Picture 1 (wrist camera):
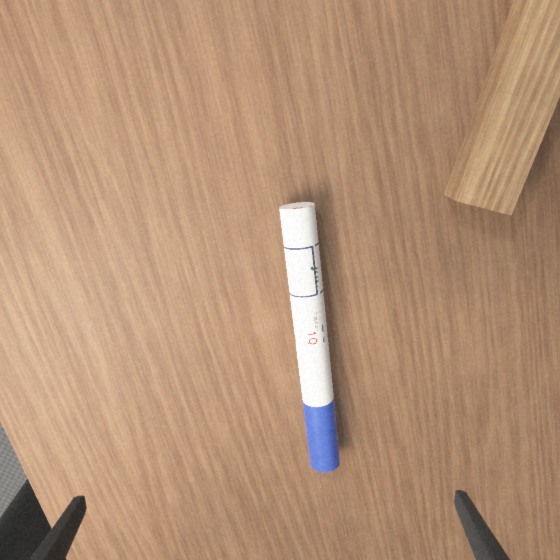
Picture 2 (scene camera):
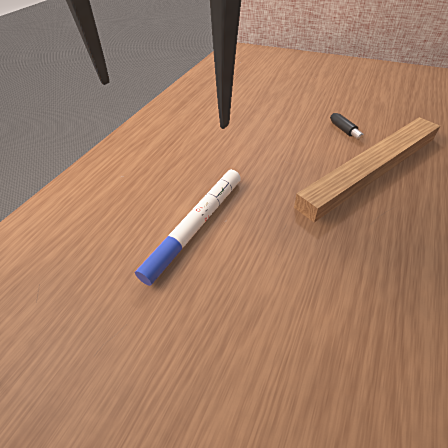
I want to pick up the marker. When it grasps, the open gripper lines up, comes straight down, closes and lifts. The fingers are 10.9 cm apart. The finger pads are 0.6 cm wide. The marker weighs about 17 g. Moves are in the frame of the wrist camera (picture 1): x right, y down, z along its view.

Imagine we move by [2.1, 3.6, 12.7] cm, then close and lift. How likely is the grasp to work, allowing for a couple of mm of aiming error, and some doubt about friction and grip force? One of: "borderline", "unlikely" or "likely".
unlikely

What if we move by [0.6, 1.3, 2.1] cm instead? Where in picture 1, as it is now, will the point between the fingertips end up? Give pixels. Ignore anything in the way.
[287, 511]

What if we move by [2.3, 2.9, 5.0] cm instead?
[330, 517]

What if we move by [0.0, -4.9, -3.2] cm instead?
[266, 347]

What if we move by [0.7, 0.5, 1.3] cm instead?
[290, 497]

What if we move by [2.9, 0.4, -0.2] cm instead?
[368, 516]

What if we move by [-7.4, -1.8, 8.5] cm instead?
[114, 380]
